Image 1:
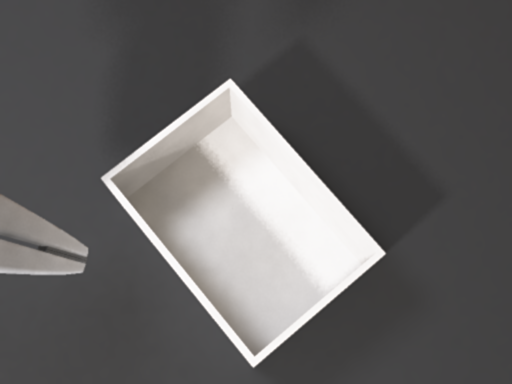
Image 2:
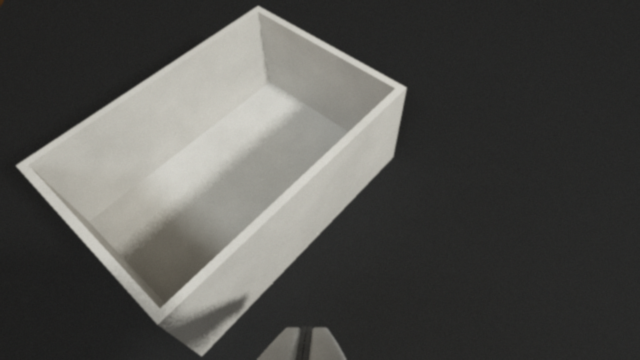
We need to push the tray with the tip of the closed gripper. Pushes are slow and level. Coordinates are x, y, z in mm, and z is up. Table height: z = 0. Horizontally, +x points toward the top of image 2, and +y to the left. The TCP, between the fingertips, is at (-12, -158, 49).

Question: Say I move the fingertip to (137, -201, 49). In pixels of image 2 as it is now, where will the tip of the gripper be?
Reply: (388, 59)

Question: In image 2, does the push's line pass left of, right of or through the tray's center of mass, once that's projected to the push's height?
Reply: Right of it

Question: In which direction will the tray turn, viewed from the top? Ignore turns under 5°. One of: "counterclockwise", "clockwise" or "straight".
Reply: counterclockwise

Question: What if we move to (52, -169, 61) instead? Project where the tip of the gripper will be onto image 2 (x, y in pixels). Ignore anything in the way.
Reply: (333, 173)
